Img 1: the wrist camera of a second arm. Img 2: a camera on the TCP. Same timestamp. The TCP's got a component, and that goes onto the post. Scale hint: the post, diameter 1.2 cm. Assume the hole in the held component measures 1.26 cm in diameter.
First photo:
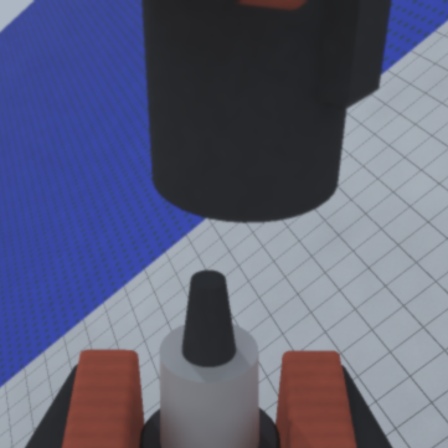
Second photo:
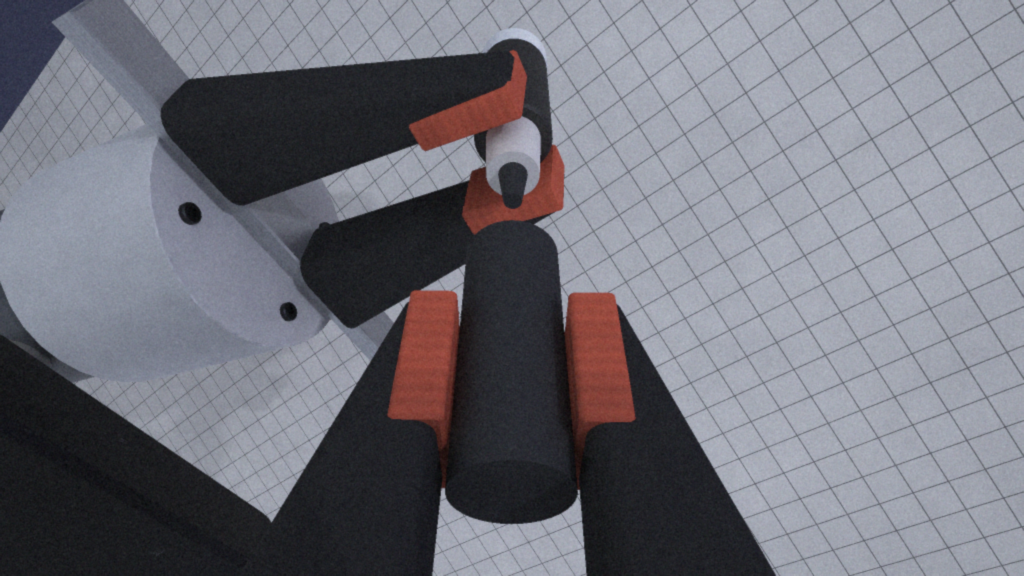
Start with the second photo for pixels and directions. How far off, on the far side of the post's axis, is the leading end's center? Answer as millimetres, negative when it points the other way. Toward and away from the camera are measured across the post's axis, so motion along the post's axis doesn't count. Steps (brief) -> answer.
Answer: The second photo: leading end at [512, 255], post at [512, 201]
The first photo: leading end at [245, 179], post at [208, 279]
Let g be the gap along the axis, d the offset away from the second photo's camera, and s the offset to the right in the second photo
s ≈ 0.0 mm
In the second photo it looks 9.7 mm out along the axis: 0.58 g + 0.82 d = 9.7
In the first photo it looks 8.9 mm out along the axis: 0.83 g - 0.23 d + 0.51 s = 8.9
Solving: g = 11.7 mm, d = 3.5 mm
=> 3.5

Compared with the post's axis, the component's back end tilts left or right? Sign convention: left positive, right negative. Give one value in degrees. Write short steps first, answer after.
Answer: Leading end at [512, 255]
30 mm back along its center line: [511, 391]
If it were straight, that would be at [510, 391]
The difference has a component of 0.9 px right
At about 6.98 px/mm, that's 0.9 / 6.98 = 0.1 mm
Its back end leans asin(0.1 / 30) = 0° that way
=> 0

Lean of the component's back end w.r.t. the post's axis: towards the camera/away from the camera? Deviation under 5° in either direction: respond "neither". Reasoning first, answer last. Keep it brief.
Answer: If it were straight, the component would be seen about 40° from end-on
It's seen about 40° from end-on
Its back end leans 40 - 40 = 0°
=> neither

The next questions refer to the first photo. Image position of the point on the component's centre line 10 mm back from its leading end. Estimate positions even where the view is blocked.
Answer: [248, 63]

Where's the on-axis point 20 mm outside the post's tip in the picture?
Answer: [206, 78]

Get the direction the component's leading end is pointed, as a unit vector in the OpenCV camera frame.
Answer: [-0.01, 0.77, 0.64]

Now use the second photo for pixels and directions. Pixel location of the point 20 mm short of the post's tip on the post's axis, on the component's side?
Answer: [512, 271]

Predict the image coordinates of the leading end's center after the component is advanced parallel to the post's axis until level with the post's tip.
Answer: [512, 216]

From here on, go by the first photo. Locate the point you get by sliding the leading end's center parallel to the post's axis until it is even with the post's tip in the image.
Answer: [242, 287]
